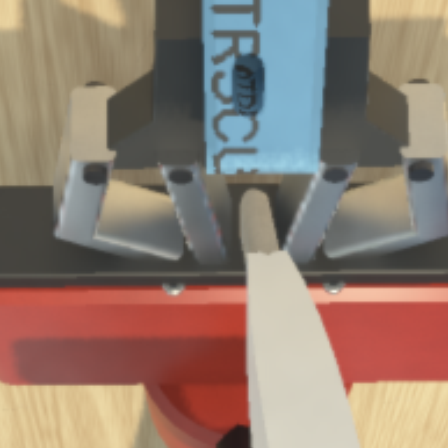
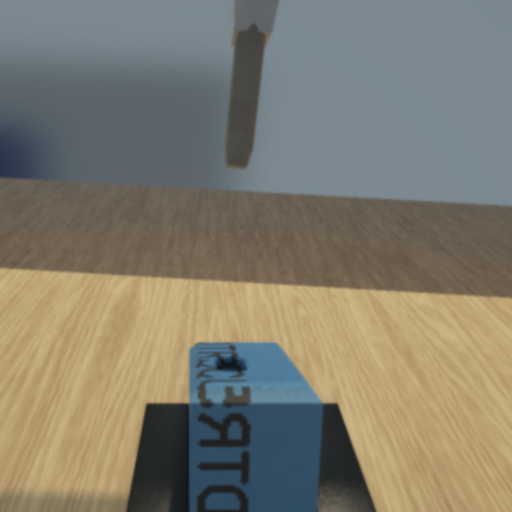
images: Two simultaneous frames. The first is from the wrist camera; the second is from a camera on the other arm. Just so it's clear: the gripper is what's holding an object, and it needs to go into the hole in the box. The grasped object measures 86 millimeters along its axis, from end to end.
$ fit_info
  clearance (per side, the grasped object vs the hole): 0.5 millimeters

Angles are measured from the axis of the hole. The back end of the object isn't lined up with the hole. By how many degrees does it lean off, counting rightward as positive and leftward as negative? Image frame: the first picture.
+5°
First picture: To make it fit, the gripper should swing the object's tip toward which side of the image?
Right
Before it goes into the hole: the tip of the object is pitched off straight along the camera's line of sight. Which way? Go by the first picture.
Toward the lens
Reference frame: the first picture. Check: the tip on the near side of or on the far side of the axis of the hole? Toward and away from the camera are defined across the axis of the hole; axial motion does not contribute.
Far side
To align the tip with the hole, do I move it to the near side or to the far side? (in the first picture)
Near side
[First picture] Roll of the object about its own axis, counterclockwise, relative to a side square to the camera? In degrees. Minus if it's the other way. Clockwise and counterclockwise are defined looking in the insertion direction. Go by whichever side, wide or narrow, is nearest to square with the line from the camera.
-11
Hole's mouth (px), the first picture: (248, 87)
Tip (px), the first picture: (252, 209)
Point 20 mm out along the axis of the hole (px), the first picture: (251, 152)
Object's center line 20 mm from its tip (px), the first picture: (271, 303)
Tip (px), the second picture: (236, 167)
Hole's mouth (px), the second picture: (230, 363)
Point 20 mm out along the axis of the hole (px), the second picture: (233, 229)
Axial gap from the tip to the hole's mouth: 28.3 mm
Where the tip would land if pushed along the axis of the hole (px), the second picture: (232, 369)
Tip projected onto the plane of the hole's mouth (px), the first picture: (248, 111)
